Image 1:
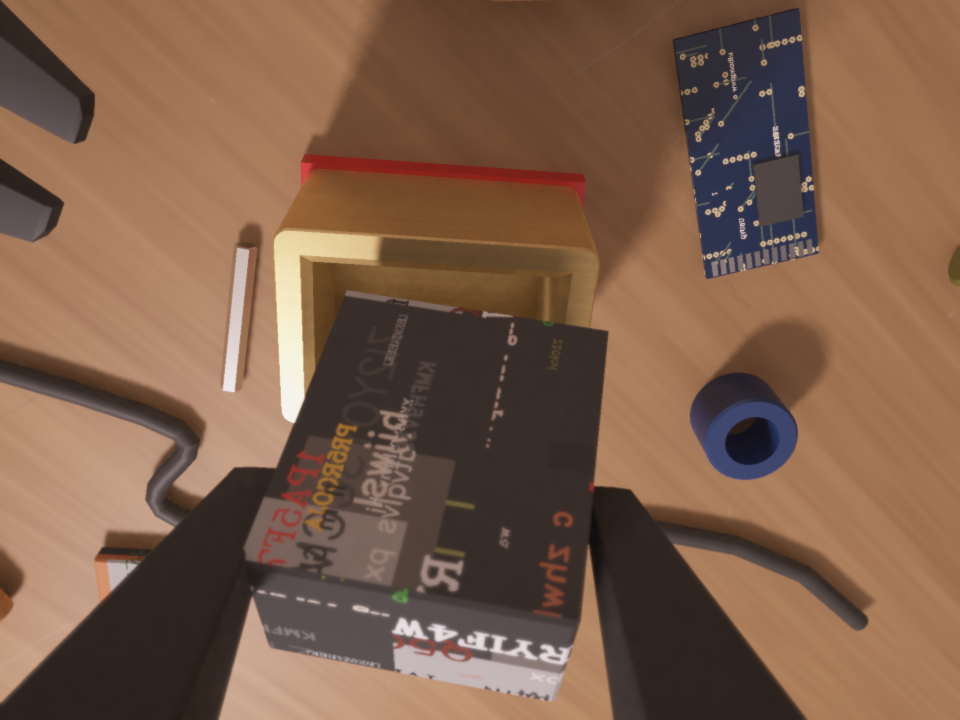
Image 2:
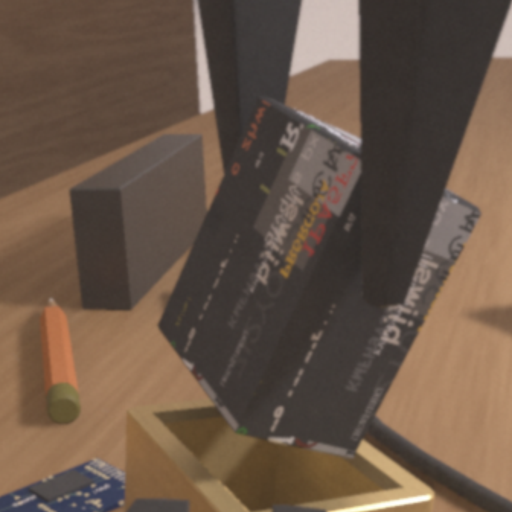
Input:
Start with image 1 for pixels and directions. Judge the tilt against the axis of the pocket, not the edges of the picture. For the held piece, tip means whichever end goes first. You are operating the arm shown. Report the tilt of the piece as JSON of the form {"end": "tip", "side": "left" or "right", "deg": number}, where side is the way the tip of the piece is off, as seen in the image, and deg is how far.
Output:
{"end": "tip", "side": "right", "deg": 9}

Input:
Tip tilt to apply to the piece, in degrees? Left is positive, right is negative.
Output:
+9°

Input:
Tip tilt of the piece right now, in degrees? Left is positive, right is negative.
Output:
-9°

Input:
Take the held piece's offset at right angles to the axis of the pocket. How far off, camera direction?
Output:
1 mm too close to the camera.

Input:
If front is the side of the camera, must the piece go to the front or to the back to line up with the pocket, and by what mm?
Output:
To the back, 1 mm.

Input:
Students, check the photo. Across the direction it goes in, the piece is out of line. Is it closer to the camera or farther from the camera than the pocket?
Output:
Closer

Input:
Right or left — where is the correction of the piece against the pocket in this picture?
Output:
Left

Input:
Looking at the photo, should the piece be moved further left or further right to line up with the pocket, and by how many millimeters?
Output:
Further left, 8 mm

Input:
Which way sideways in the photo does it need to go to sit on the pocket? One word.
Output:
left

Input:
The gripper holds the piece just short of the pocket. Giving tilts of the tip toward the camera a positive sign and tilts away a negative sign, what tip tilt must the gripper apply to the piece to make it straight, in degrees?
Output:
-19°

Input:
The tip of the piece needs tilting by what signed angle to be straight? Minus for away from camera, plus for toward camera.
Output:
-19°
